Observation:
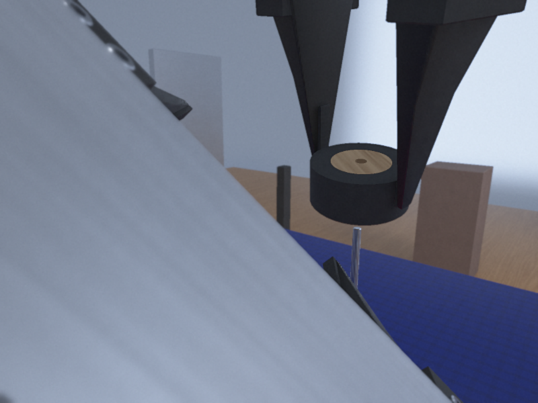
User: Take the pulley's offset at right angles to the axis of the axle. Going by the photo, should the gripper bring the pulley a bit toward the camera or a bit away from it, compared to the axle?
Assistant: A bit toward the camera, 2.8 mm.

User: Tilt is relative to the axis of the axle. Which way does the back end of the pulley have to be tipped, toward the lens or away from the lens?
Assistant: Away from the lens

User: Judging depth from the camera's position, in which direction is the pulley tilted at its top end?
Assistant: Toward the camera's position
